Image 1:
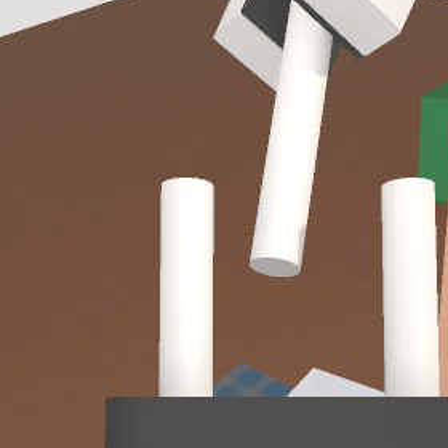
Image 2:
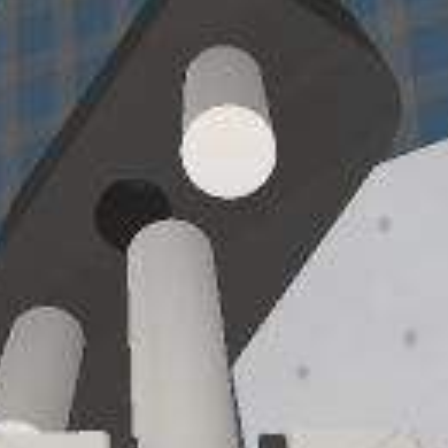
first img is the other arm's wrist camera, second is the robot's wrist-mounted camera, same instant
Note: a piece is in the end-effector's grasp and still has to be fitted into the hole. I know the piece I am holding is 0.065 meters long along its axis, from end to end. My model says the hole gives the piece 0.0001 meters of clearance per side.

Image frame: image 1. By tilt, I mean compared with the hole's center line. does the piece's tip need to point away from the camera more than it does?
yes

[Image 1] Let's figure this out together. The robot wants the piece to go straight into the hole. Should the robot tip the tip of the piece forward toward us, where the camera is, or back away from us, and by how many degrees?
Back away from us, 10 degrees.

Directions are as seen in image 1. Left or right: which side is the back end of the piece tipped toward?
Right

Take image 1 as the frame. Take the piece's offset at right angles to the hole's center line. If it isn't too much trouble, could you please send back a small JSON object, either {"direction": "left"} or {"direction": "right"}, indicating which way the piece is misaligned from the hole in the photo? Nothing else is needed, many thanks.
{"direction": "left"}

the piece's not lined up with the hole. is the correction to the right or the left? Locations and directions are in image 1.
to the right

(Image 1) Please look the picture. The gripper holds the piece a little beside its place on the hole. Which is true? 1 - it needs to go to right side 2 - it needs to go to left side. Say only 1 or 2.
1

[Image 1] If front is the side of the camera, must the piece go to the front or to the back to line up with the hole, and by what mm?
To the front, 2.7 mm.
